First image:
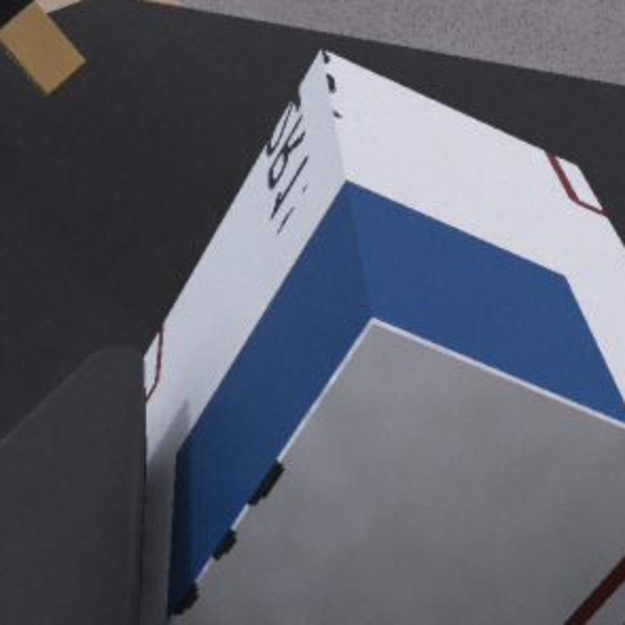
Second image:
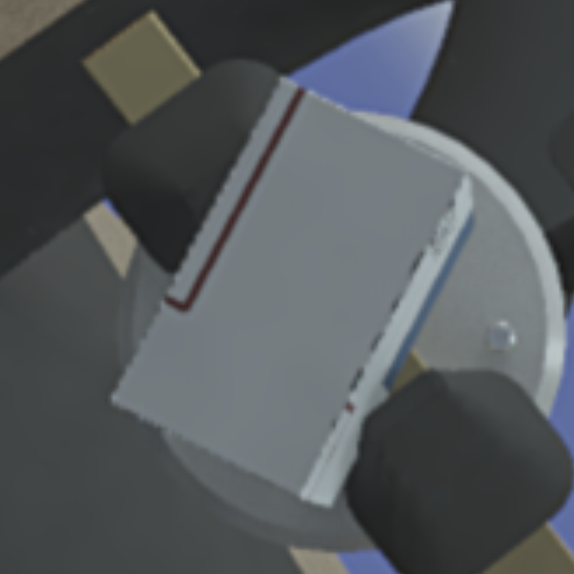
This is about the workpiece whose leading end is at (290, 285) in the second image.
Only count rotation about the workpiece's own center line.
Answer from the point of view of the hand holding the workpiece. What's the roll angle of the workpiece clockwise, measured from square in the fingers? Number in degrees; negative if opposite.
+25
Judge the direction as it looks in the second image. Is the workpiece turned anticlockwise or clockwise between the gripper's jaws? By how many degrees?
25 deg anticlockwise
